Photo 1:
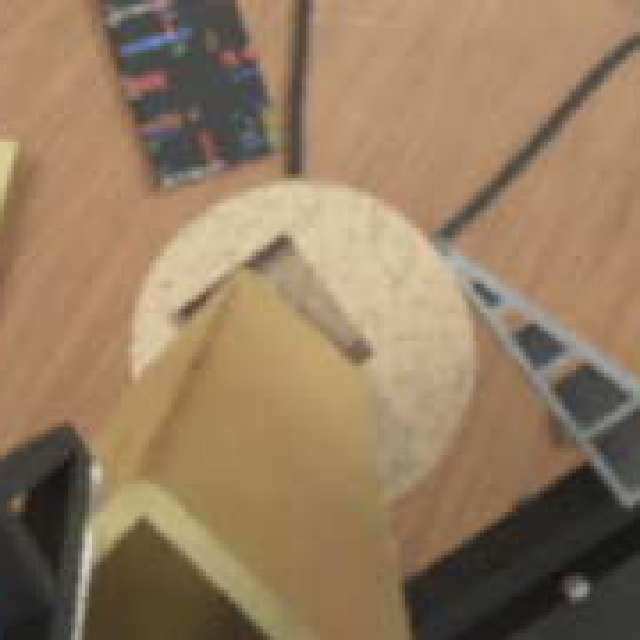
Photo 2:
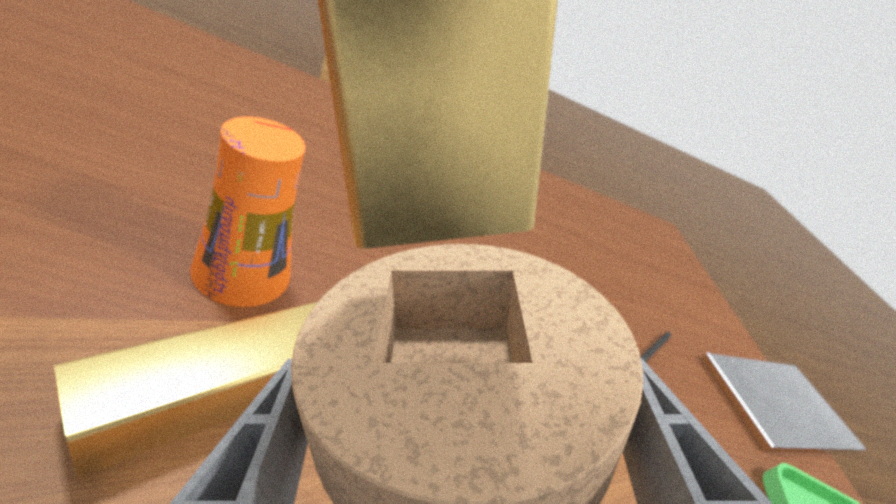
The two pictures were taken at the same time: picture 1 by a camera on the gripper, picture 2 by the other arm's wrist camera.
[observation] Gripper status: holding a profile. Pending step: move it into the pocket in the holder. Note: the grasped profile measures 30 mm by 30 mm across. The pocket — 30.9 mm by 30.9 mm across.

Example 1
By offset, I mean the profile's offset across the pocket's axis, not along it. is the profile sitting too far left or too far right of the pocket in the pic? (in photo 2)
too far left
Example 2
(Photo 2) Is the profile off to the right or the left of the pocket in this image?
The left
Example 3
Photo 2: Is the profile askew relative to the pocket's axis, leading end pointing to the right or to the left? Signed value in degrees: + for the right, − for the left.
1
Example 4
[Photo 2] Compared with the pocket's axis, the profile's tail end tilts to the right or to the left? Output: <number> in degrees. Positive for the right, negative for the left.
-1
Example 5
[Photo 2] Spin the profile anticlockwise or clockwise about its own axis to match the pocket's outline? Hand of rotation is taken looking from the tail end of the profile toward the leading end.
Clockwise
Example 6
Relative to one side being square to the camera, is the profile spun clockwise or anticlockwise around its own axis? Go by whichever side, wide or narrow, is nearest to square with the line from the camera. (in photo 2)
Anticlockwise
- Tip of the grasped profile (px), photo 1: [248, 379]
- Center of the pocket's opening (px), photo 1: [269, 335]
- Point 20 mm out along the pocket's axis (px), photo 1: [266, 358]
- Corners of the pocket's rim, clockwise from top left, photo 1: [165, 318], [285, 231], [376, 353], [254, 439]
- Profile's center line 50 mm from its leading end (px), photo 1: [224, 477]
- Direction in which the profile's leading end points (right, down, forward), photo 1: [0.13, -0.02, 0.99]
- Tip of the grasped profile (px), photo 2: [434, 200]
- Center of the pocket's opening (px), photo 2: [452, 310]
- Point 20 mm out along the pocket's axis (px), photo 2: [453, 233]
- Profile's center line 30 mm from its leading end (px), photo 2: [427, 20]
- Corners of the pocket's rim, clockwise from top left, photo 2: [391, 270], [512, 270], [532, 363], [373, 363]
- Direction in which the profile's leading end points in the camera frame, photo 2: [0.01, 0.84, 0.54]
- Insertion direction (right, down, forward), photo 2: [0.00, 0.84, 0.55]
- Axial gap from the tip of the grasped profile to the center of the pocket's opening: 27.3 mm
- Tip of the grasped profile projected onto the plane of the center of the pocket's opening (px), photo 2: [436, 310]
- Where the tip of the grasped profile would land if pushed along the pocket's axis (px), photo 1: [255, 345]
